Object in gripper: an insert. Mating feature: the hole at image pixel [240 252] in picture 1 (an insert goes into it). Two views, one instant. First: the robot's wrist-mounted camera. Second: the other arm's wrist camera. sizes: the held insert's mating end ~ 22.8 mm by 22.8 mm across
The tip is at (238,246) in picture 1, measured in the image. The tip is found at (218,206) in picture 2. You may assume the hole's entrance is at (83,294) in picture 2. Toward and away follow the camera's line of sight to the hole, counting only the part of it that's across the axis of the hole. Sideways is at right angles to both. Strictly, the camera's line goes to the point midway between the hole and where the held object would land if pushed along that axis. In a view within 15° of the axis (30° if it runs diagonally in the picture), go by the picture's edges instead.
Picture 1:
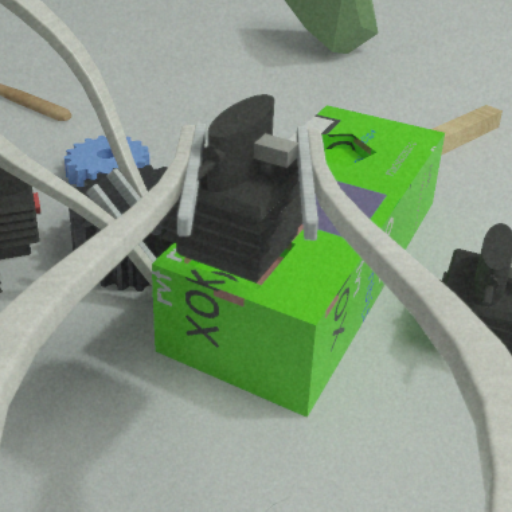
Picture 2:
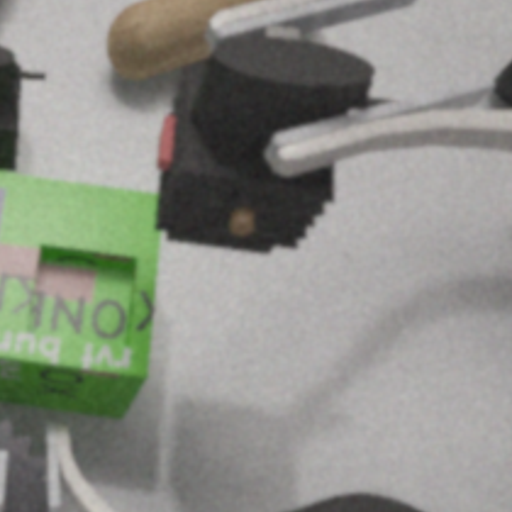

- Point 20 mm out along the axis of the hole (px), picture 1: (241,196)
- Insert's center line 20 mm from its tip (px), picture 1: (240,178)
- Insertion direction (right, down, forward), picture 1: [-0.02, 0.89, 0.46]
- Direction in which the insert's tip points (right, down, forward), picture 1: [-0.03, 0.88, 0.47]
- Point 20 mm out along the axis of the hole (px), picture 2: (94,249)
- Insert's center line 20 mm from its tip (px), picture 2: (253,139)
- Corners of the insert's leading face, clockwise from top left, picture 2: (173,160), (268,172), (265,255), (166,241)
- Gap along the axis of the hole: 23.0 mm
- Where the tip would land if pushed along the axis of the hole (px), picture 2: (188,263)
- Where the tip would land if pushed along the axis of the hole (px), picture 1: (236,316)
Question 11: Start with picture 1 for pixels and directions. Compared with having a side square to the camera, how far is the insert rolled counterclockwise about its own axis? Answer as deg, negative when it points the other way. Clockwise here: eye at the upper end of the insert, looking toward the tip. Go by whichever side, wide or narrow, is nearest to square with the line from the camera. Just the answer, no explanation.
-28
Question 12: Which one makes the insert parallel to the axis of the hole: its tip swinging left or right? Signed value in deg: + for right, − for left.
0
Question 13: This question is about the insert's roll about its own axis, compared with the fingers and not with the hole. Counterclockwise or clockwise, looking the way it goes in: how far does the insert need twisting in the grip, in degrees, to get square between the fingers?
counterclockwise, 27 degrees
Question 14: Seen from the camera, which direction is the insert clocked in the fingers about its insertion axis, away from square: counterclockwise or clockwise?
clockwise
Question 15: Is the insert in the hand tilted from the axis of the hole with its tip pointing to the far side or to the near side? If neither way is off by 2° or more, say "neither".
neither
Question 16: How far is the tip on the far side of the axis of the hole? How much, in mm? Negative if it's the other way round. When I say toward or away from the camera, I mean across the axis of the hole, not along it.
-29.2
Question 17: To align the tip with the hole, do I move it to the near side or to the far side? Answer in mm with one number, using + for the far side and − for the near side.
29.2
